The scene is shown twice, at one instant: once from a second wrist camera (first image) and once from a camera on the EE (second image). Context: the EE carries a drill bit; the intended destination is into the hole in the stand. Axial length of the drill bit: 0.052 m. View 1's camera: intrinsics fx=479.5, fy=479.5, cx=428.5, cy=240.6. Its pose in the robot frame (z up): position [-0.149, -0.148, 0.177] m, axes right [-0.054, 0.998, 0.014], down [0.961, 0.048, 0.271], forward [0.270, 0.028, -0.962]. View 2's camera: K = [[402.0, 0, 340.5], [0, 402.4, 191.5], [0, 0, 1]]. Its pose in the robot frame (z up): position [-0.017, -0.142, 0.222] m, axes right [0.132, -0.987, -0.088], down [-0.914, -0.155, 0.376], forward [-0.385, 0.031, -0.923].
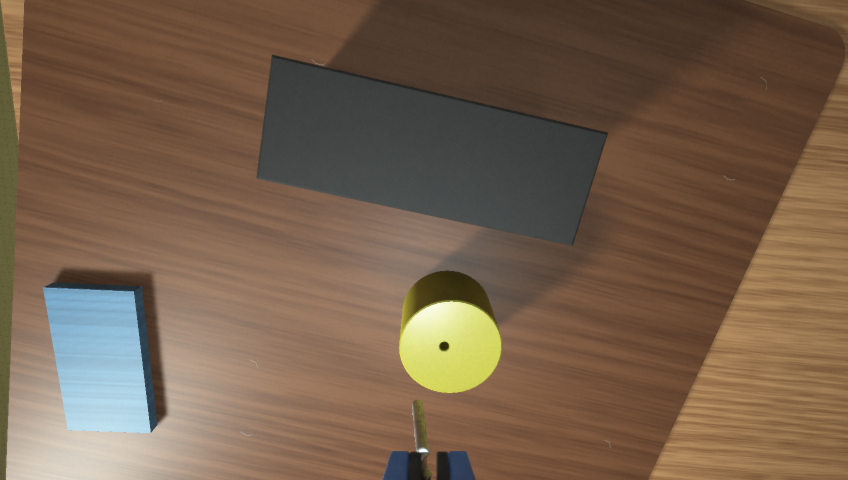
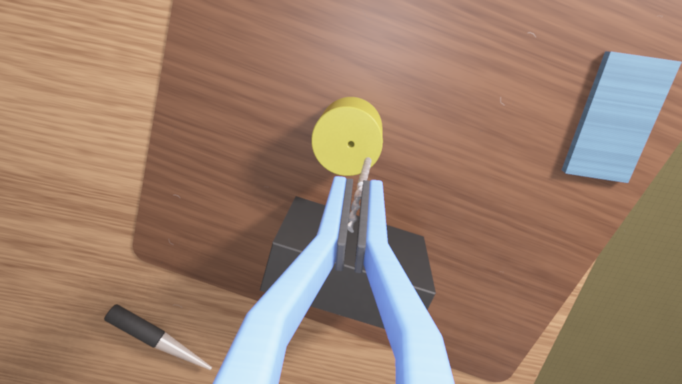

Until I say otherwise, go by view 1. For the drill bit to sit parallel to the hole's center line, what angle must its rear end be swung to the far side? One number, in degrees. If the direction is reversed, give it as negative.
7
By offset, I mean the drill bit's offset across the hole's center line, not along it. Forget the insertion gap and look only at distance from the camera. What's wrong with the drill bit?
Too far from the camera.
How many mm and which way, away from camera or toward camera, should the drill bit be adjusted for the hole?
2 mm toward the camera.
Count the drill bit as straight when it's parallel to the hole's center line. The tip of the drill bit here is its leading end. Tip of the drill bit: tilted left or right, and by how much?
Left by 4°
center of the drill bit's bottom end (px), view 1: (417, 404)
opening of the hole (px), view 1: (444, 346)
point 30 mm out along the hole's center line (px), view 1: (449, 398)
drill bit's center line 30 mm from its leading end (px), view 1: (425, 471)
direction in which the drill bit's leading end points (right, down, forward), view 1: [-0.08, -0.16, 0.98]
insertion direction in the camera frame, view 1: [-0.01, -0.27, 0.96]
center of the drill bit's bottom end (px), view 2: (367, 160)
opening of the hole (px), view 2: (350, 144)
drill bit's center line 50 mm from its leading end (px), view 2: (351, 224)
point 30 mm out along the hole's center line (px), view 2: (346, 163)
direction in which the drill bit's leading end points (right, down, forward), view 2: [0.16, -0.47, 0.87]
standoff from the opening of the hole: 29 mm
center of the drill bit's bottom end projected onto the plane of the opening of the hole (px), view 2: (369, 142)
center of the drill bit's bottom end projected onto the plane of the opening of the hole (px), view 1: (418, 352)
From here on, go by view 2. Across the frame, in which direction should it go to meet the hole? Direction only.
left
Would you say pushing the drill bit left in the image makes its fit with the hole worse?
No
